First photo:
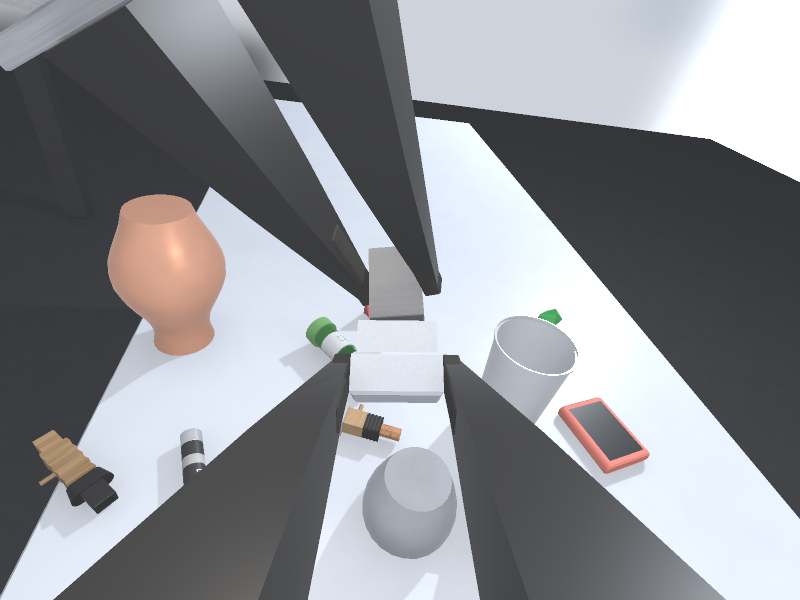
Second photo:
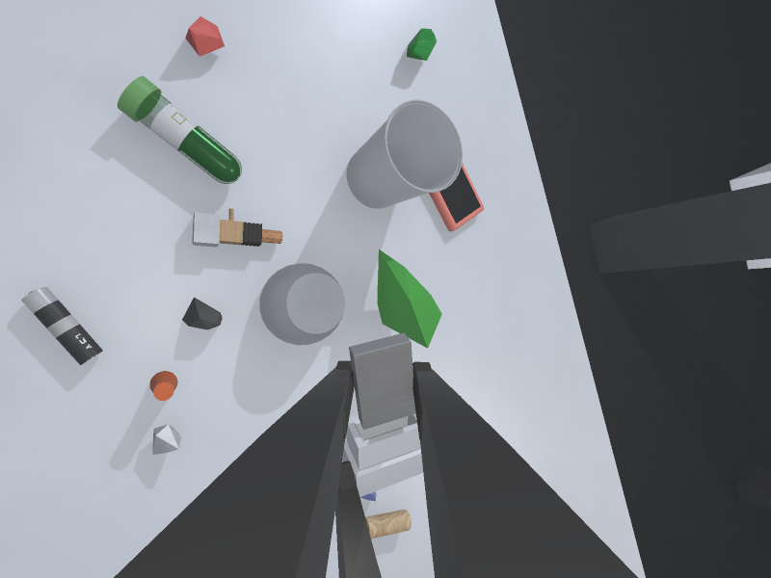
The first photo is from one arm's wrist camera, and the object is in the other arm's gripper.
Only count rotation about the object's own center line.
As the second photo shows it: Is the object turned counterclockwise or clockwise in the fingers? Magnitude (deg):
20° counterclockwise
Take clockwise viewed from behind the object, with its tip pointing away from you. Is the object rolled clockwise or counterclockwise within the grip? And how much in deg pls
20° counterclockwise
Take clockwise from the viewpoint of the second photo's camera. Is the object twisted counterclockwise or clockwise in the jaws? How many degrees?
20° counterclockwise
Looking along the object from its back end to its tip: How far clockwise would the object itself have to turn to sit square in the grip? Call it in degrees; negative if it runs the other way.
20
